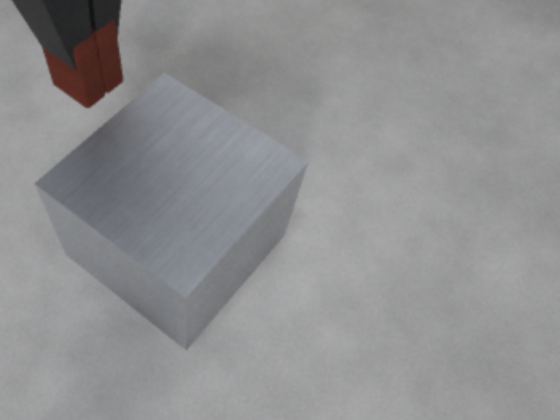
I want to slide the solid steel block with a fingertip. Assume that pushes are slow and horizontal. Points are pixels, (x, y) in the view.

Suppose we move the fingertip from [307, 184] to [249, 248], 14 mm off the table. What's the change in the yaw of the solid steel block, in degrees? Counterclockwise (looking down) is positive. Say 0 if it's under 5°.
-29
